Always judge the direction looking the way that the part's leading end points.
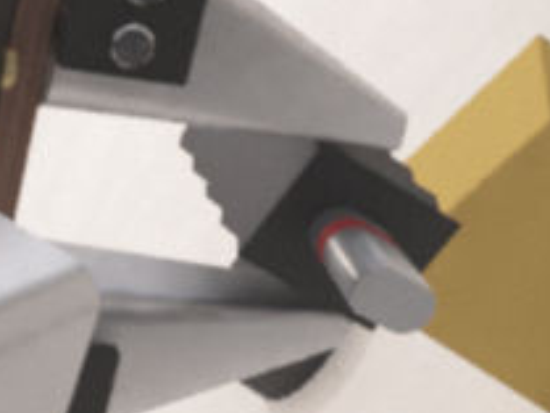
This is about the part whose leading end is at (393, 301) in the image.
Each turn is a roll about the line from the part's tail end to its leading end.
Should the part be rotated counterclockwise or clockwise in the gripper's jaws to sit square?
Clockwise
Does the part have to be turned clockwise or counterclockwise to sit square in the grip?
Clockwise
